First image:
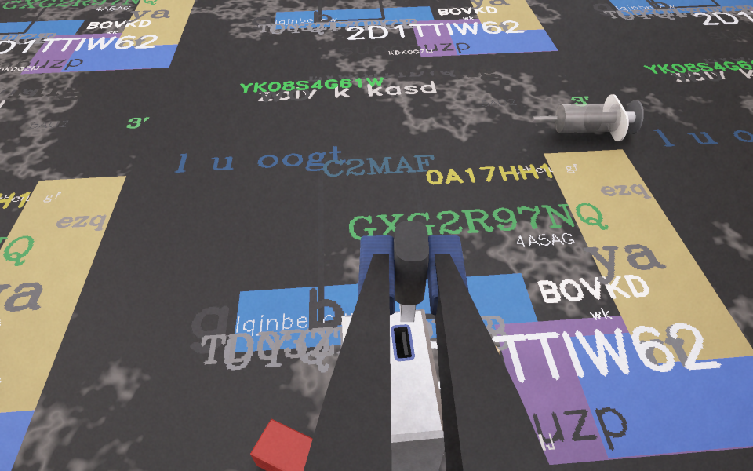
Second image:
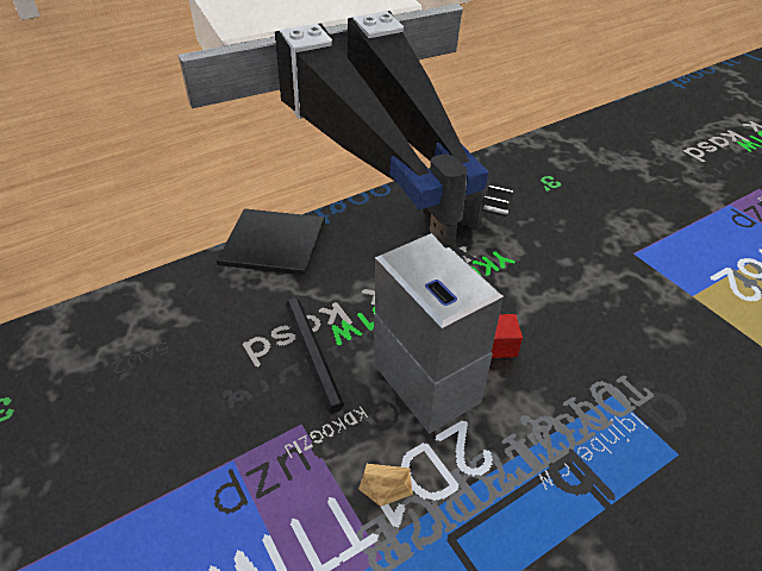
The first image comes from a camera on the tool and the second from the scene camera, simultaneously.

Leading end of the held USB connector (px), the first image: [406, 306]
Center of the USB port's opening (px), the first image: [402, 342]
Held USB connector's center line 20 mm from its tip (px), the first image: [409, 269]
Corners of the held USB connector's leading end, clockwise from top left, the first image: [399, 291], [412, 291], [414, 322], [400, 322]
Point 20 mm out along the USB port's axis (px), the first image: [404, 312]
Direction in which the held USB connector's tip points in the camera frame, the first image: [0.00, 0.66, 0.76]
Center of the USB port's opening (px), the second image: [441, 292]
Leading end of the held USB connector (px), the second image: [442, 238]
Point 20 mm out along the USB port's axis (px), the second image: [444, 257]
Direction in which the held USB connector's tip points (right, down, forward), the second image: [0.00, 0.71, 0.70]
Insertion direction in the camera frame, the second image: [0.00, 0.71, 0.71]
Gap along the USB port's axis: 27.9 mm
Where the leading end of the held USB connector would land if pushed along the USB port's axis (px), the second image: [437, 288]
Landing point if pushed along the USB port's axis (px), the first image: [403, 349]

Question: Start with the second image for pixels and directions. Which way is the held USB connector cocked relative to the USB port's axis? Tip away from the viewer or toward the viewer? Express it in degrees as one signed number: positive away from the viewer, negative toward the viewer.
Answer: -1

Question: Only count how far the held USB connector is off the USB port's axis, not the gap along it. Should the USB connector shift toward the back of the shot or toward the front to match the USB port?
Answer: Toward the front

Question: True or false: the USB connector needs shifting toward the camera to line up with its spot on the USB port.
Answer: True

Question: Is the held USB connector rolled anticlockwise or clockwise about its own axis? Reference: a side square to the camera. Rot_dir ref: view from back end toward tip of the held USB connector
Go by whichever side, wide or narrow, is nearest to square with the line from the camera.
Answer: Anticlockwise

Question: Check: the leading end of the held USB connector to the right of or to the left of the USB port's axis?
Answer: Left

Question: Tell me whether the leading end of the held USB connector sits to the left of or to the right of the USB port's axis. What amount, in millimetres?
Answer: 1.8 mm left

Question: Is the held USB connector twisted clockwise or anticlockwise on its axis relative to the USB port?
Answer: Clockwise

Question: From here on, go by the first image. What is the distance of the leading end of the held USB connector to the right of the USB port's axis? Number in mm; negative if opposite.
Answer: 0.5

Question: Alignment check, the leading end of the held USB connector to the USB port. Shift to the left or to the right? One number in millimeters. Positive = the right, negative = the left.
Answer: -0.5

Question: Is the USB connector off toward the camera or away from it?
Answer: toward

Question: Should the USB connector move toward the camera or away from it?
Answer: away
